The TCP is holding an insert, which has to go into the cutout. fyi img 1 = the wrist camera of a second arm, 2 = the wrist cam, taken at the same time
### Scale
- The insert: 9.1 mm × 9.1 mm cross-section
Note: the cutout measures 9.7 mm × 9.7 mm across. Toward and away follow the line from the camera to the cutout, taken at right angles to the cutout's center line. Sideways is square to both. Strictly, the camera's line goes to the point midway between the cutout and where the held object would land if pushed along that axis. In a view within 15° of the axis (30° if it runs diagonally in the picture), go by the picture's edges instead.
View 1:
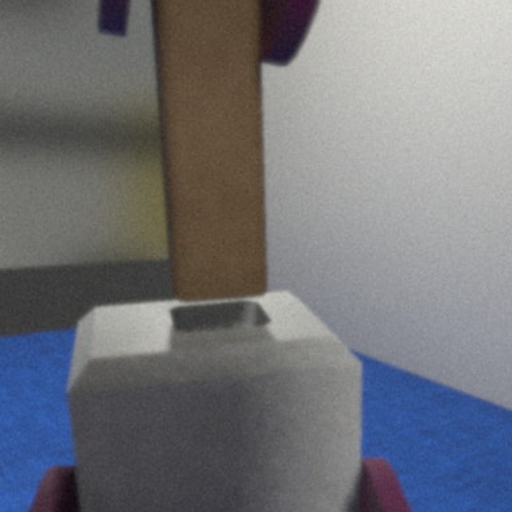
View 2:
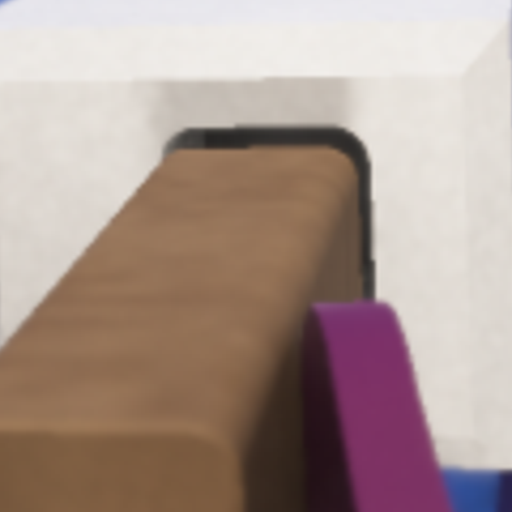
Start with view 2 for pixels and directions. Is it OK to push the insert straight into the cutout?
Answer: Yes. It's lined up and straight, so guide it straight in.
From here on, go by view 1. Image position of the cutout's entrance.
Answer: x=218, y=315
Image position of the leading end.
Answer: x=217, y=289
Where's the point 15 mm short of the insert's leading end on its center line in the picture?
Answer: x=209, y=135
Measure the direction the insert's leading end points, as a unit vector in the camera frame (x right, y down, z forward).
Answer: [0.04, 0.95, 0.30]
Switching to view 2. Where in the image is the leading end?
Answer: x=258, y=248
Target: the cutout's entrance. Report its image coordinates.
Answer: x=266, y=232
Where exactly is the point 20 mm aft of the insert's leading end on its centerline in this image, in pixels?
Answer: x=186, y=384
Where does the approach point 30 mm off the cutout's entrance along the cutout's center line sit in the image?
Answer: x=149, y=450
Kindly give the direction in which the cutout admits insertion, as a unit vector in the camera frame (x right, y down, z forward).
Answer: [0.14, -0.07, 0.99]
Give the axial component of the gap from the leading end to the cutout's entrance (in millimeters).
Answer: 3
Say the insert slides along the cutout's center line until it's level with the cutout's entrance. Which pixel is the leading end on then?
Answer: x=266, y=233
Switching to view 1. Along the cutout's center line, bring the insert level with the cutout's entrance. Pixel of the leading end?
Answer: x=218, y=315
